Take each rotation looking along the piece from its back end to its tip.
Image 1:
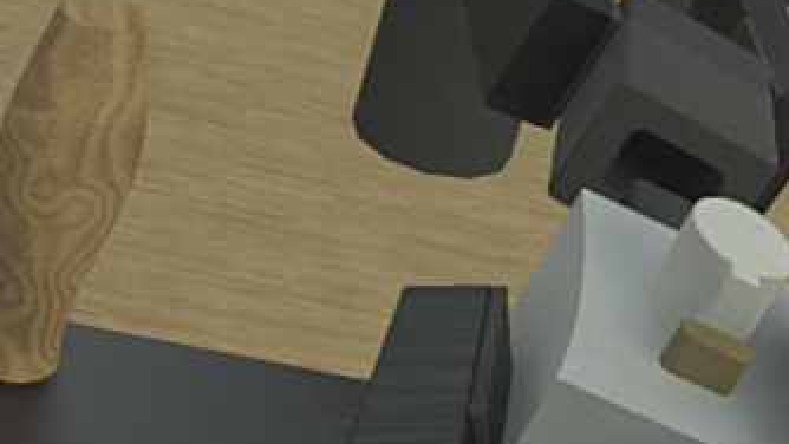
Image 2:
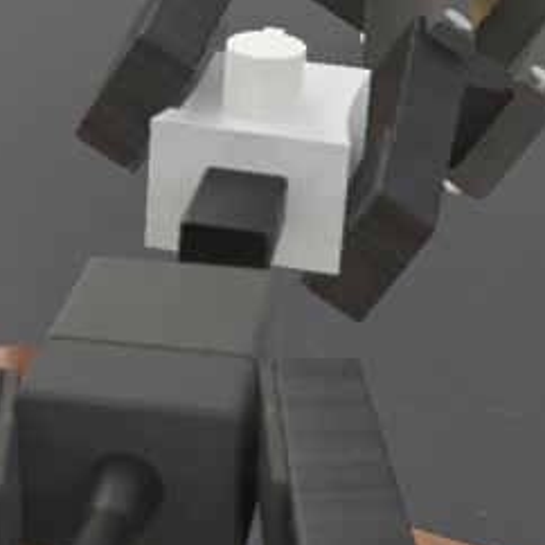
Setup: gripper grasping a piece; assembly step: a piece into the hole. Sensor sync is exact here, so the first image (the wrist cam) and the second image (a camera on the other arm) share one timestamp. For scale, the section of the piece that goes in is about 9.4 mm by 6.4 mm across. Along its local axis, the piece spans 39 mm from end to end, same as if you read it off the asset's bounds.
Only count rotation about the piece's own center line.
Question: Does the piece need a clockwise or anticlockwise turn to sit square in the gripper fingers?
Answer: anticlockwise
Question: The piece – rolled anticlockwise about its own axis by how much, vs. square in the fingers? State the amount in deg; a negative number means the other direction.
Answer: -29
